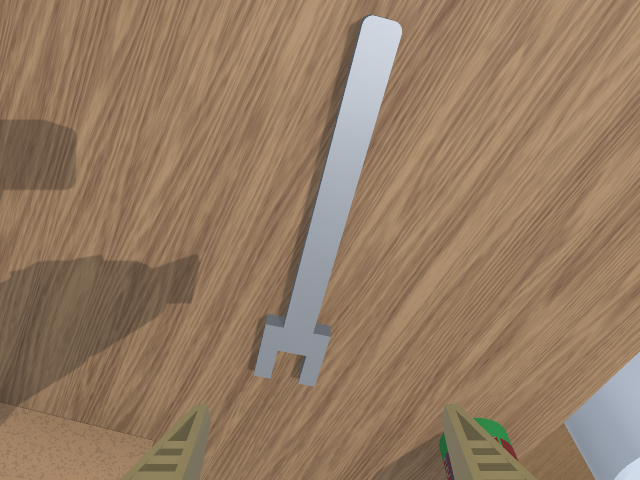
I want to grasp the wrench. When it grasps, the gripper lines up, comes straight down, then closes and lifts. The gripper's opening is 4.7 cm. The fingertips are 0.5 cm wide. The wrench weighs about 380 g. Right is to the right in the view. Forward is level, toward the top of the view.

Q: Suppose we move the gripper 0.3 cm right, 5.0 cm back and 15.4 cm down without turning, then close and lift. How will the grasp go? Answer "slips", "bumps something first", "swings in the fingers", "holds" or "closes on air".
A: closes on air

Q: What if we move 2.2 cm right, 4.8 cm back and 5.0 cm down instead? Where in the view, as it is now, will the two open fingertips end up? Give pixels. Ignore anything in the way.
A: (318, 401) and (458, 400)

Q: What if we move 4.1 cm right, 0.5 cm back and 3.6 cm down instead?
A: (390, 324) and (563, 323)

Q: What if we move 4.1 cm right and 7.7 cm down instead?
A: (376, 237) and (514, 237)

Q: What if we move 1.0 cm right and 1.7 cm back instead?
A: (264, 470) and (480, 470)

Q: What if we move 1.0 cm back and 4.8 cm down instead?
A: (245, 311) and (403, 311)

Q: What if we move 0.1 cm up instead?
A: (208, 418) and (444, 417)

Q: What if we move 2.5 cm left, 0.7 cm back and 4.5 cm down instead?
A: (155, 309) and (317, 308)
